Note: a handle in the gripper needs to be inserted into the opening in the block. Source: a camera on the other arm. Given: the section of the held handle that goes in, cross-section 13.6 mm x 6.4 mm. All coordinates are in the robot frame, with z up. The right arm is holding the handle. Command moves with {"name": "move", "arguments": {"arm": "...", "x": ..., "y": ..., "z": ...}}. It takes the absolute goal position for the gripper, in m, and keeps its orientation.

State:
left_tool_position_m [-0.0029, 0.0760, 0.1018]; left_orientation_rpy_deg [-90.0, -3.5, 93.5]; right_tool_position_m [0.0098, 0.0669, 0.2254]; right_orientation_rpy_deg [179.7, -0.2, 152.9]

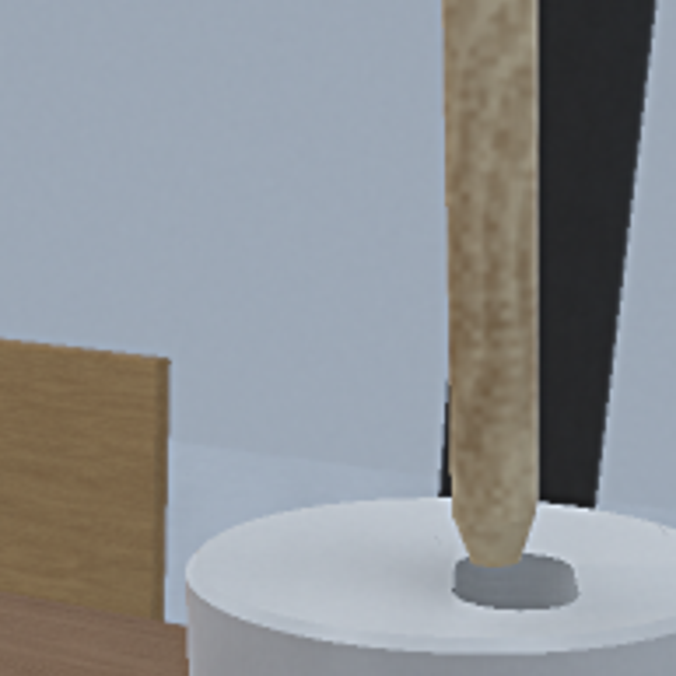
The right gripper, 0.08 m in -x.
{"name": "move", "arguments": {"arm": "right", "x": -0.0702, "y": 0.0669, "z": 0.2254}}
